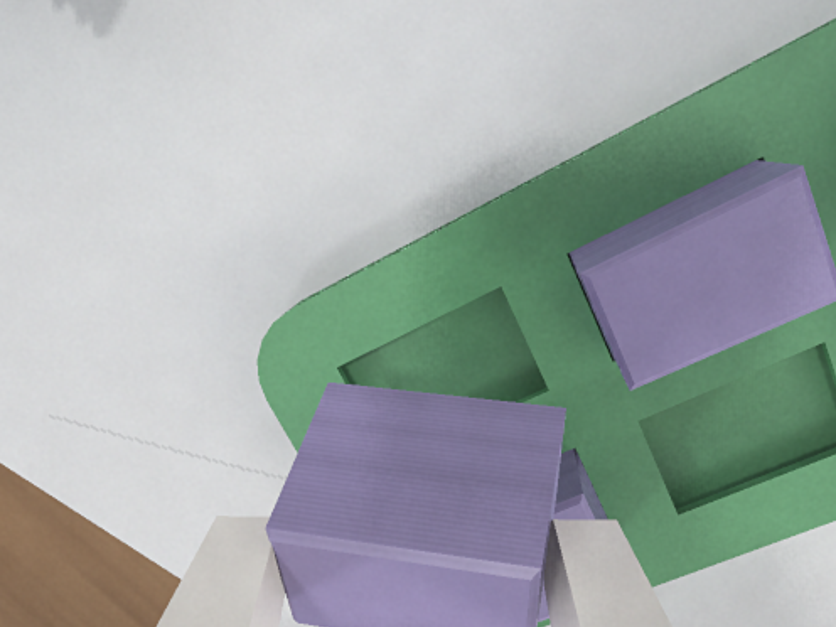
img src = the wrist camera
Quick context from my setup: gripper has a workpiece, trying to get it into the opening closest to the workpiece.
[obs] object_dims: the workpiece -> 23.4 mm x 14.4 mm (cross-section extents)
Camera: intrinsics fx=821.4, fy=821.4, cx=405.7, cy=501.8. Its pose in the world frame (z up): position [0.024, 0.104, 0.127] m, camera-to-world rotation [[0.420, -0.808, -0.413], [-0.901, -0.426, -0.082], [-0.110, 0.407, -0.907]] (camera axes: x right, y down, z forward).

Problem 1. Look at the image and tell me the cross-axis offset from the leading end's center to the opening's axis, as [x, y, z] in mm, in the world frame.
[-1.5, 1.9, 0.0]
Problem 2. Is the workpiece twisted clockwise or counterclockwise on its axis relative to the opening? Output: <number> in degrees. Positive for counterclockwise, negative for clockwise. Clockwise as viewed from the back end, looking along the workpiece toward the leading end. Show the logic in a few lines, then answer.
Across its leading end, its midline runs from (346, 429) to (553, 454)
Matched to the opening, that would run from (362, 464) to (544, 415)
So it's rolled about 28° clockwise
=> -28
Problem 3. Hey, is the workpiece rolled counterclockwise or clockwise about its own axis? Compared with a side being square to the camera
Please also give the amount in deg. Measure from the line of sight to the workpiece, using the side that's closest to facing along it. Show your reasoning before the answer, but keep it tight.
Across its leading end, its midline runs from (346, 429) to (553, 454)
Square to the camera, that would run from (345, 413) to (549, 469)
So it's rolled about 12° counterclockwise
=> 12° counterclockwise
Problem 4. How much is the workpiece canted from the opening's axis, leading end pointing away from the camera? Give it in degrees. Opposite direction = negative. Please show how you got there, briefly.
If it were straight, the workpiece would be seen about 20° from end-on
It's seen about 47° from end-on
Its back end leans 47 - 20 = 27° away from the camera, so its leading end points toward the camera
=> -27
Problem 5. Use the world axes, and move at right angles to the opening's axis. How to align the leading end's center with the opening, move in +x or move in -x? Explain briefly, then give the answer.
Move right ≈ -2.2 mm, along [0.24, -0.97, 0.00]
Move away from the camera ≈ 1.0 mm, along [-0.97, -0.24, 0.00]
x: -2.2 × 0.24 + 1.0 × -0.97 = -1.5 mm
=> -x
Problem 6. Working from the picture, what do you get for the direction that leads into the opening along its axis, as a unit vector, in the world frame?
[0.00, 0.00, -1.00]
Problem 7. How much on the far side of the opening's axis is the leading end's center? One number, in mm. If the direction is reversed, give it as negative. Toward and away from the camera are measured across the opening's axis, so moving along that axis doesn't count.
-1.0
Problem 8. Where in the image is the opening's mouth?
(441, 379)
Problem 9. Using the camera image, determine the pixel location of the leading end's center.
(447, 441)
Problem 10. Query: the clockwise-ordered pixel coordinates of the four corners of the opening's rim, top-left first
(336, 367), (501, 286), (549, 390), (388, 462)
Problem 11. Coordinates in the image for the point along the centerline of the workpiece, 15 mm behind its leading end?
(415, 555)
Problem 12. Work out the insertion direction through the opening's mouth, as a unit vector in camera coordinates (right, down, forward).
[0.11, -0.41, 0.91]
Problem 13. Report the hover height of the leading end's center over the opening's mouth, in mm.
25.7
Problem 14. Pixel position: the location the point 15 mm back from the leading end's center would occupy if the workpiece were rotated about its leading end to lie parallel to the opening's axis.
(436, 500)
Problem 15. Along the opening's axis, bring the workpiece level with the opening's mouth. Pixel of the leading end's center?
(459, 375)
